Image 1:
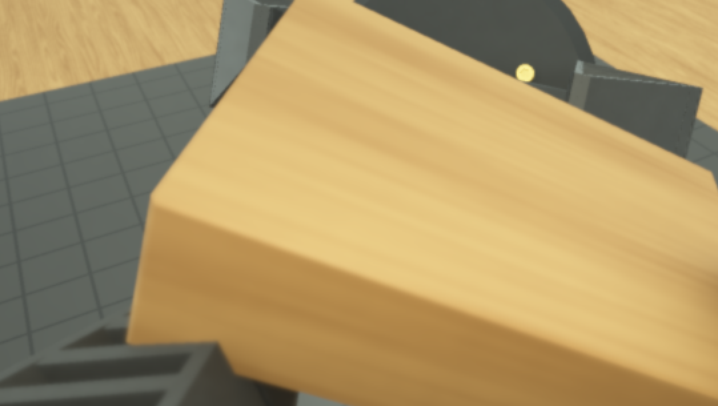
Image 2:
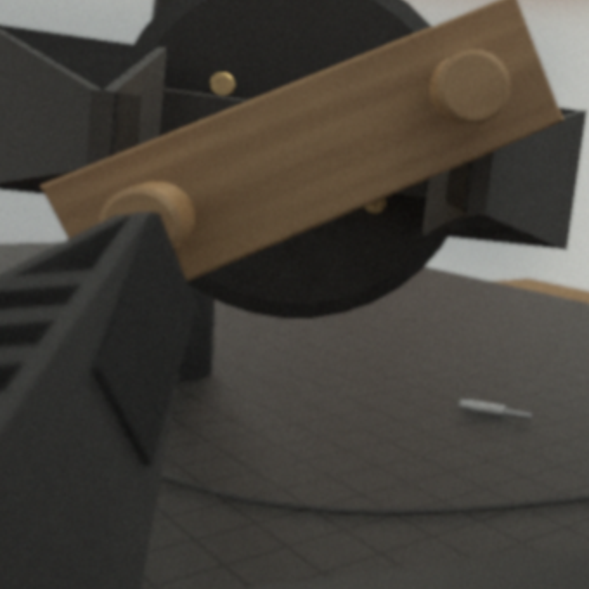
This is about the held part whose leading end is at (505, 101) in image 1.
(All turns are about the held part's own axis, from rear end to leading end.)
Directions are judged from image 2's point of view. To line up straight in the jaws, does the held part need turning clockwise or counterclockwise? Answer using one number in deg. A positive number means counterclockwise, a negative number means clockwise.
-30

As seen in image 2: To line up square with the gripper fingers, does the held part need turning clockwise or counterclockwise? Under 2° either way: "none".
clockwise

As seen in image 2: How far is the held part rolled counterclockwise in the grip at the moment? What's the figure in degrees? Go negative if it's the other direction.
30

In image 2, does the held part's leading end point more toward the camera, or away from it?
toward
